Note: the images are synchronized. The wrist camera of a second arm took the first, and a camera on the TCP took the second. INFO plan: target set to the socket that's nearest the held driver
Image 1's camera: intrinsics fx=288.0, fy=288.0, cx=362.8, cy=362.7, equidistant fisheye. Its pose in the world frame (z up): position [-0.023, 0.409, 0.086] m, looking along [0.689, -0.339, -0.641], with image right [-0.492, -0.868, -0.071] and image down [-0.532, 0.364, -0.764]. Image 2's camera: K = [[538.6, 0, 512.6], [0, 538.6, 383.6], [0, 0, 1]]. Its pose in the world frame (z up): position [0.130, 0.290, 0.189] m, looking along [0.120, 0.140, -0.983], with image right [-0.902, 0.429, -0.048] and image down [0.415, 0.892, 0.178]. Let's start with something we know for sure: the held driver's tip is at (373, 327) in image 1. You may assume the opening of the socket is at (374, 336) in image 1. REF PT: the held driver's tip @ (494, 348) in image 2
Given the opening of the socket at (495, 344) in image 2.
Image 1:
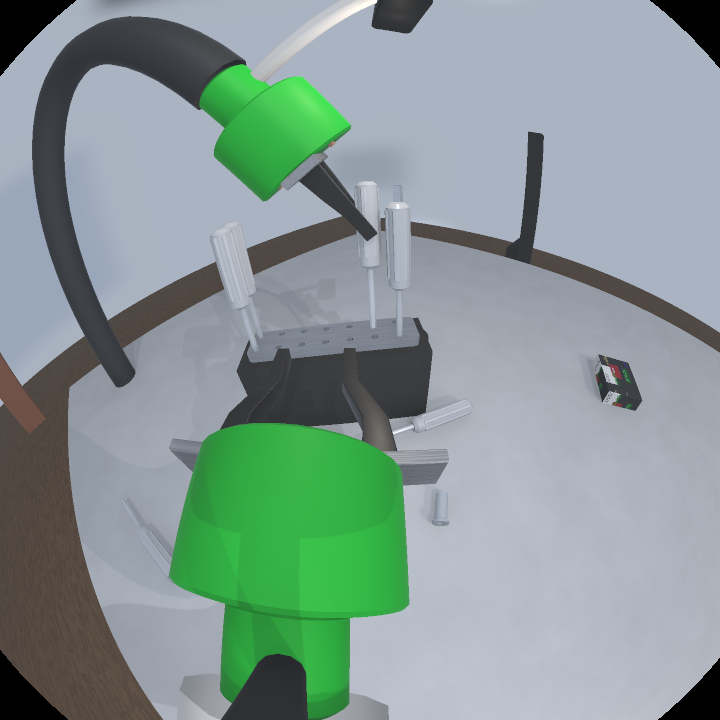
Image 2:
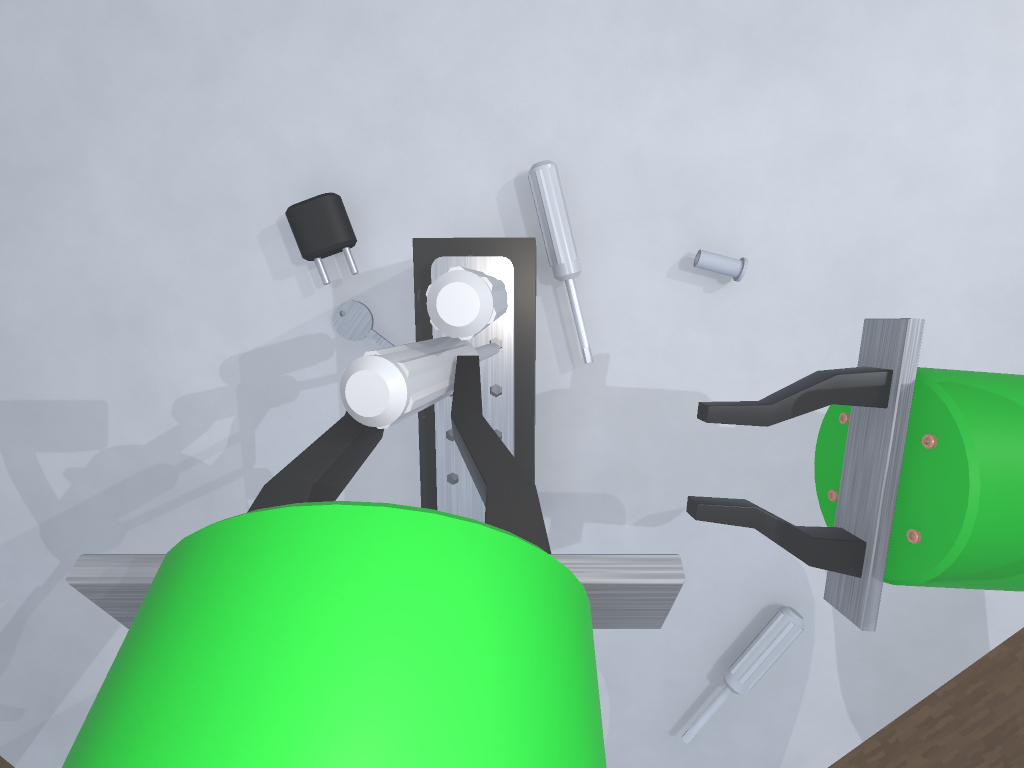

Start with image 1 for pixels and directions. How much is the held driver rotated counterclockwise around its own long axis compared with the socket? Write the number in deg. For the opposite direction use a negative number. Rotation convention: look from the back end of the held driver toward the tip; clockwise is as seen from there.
0

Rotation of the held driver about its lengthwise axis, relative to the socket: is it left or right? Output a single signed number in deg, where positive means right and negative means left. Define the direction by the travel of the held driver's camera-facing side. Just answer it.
0

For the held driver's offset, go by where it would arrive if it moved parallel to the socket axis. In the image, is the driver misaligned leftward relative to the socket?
Yes

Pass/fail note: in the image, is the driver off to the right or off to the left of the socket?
Off to the left

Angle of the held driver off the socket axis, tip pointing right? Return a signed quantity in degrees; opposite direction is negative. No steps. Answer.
-1

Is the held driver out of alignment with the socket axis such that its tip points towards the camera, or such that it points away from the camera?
towards

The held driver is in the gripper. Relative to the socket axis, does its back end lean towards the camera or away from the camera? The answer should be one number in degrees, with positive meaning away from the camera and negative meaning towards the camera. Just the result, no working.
9

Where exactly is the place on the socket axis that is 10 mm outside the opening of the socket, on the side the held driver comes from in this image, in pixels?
(374, 327)

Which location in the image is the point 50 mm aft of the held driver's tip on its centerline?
(370, 270)

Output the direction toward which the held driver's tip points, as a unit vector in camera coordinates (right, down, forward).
[0.05, 0.86, 0.51]

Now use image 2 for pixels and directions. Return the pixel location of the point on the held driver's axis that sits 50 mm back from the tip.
(460, 360)

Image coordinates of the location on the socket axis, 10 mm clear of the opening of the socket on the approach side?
(493, 346)

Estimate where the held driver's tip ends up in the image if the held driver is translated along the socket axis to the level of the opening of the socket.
(495, 346)

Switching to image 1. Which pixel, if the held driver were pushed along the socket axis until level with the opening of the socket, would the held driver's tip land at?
(373, 337)

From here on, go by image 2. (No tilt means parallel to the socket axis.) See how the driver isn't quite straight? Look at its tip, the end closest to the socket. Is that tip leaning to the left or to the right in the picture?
Right

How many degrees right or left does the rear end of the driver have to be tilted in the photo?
9° right.

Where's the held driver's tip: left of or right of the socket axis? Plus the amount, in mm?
right, 0.1 mm
